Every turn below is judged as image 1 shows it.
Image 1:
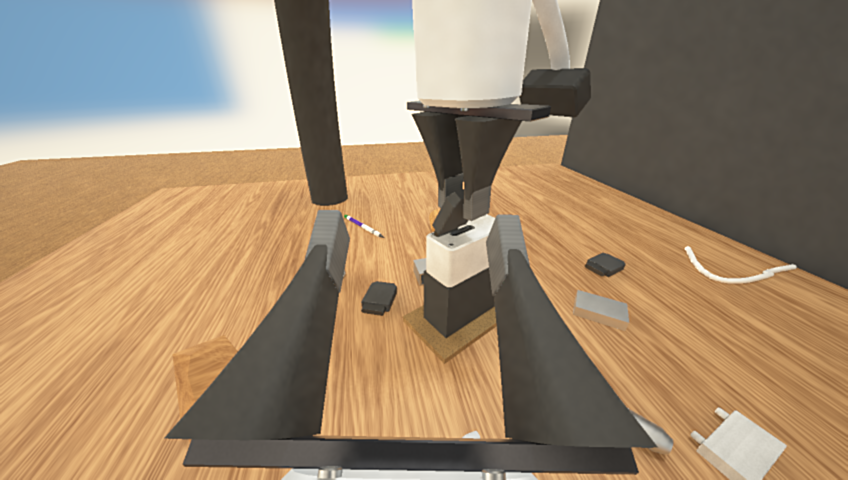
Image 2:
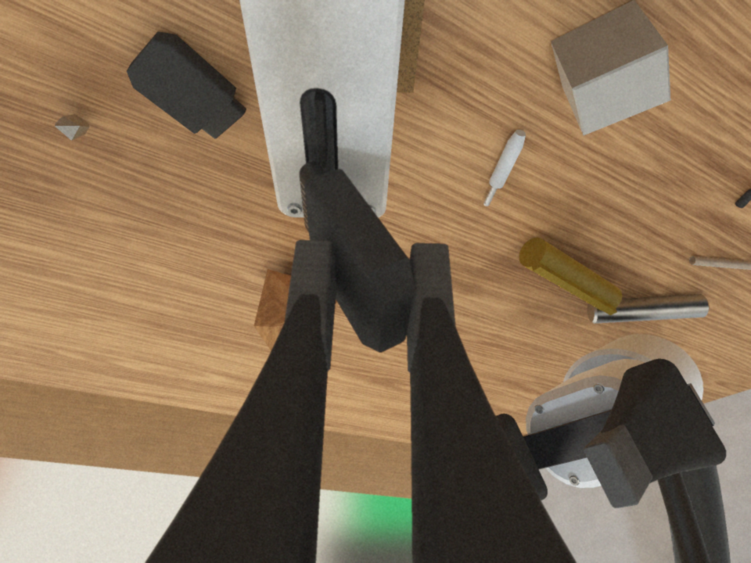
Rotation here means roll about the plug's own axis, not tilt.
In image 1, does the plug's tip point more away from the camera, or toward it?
away
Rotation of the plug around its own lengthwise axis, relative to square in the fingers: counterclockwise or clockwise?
clockwise
